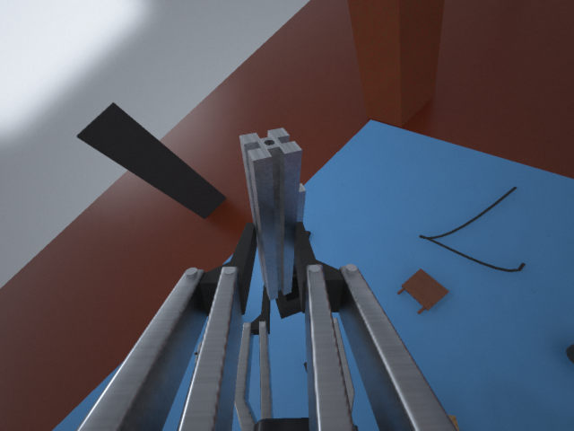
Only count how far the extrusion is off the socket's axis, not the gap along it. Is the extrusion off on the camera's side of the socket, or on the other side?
the camera's side
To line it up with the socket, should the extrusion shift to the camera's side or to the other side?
the other side
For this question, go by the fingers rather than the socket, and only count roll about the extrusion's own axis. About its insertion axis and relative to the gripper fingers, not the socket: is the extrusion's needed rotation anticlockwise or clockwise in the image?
clockwise
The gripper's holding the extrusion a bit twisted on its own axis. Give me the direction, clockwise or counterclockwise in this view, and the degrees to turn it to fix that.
Clockwise, 21°
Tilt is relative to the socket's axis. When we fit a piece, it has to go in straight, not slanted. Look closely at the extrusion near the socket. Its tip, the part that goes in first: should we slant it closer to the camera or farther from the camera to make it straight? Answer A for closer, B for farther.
B
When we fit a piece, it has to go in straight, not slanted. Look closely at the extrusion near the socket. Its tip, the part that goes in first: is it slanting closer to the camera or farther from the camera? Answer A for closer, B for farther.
A
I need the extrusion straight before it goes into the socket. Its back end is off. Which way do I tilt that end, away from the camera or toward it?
Toward the camera.
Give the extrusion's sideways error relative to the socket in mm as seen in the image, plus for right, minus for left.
-16.3 mm
